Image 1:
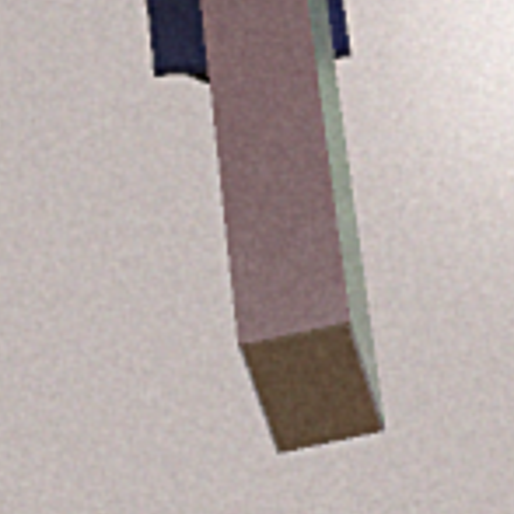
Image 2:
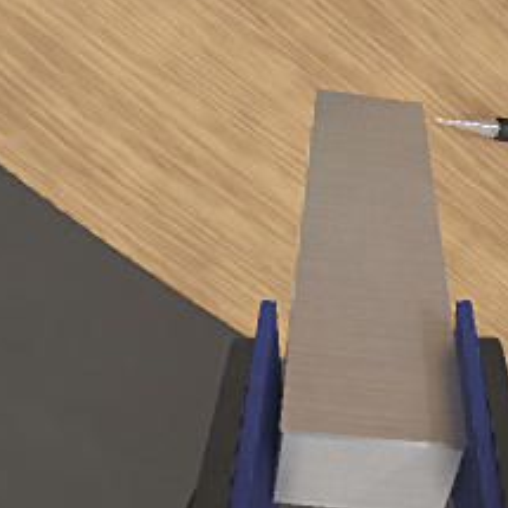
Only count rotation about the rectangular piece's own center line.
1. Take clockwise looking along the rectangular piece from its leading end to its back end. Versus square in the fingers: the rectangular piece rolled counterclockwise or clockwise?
counterclockwise
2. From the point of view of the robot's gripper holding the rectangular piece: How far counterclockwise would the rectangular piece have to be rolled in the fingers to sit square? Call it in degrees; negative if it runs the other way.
9
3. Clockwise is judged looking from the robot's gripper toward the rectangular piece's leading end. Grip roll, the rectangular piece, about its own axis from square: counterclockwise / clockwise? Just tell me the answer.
clockwise
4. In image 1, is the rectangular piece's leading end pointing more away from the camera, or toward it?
toward
